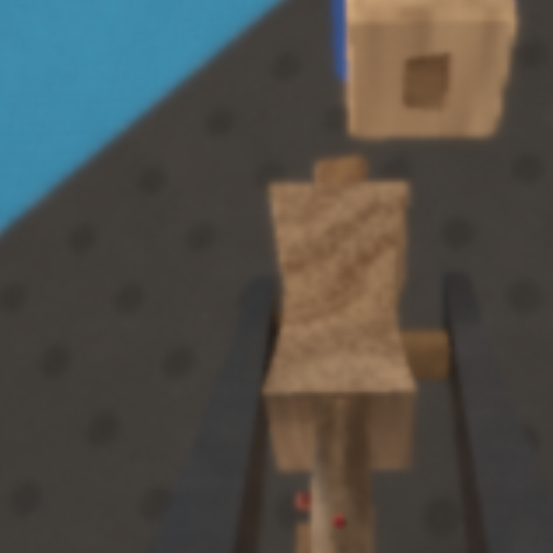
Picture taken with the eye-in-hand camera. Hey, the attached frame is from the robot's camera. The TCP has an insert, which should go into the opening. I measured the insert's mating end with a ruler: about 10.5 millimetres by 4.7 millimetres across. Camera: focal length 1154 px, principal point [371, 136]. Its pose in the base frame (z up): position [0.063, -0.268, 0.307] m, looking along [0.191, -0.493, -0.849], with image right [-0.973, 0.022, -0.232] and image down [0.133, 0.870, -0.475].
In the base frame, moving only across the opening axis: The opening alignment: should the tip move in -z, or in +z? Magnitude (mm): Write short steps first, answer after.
Move right ≈ 8.8 mm, along [-0.98, 0.01, -0.21]
Move away from the camera ≈ 0.2 mm, along [0.21, 0.02, -0.98]
z: 8.8 × -0.21 + 0.2 × -0.98 = -2.0 mm
Final answer: -z, 2.0 mm

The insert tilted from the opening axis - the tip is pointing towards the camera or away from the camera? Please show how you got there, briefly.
If it were straight, the insert would be seen about 61° from end-on
It's seen about 58° from end-on
Its rear end leans 61 - 58 = 3° towards the camera, so its tip points away from the camera
Final answer: Away

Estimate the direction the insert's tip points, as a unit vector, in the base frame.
[0.01, -1.00, -0.08]

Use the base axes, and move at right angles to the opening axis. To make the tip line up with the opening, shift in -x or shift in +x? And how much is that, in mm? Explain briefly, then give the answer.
Move right ≈ 8.8 mm, along [-0.98, 0.01, -0.21]
Move away from the camera ≈ 0.2 mm, along [0.21, 0.02, -0.98]
x: 8.8 × -0.98 + 0.2 × 0.21 = -8.6 mm
Final answer: -x, 8.6 mm

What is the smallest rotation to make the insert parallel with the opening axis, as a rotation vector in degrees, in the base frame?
[-3, 0, -1]

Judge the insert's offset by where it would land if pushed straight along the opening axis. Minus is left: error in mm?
-8.8 mm

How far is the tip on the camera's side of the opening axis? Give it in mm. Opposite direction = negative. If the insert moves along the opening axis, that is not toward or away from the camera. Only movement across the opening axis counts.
0.2
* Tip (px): [341, 184]
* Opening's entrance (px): [427, 83]
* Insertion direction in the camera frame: [-0.02, -0.86, 0.51]
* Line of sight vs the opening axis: 57 degrees
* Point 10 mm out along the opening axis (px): [431, 169]
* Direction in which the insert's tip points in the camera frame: [-0.02, -0.83, 0.56]
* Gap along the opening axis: 11.5 mm
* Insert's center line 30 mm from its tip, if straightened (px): [342, 502]
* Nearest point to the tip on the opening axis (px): [432, 183]
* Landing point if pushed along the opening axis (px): [340, 84]
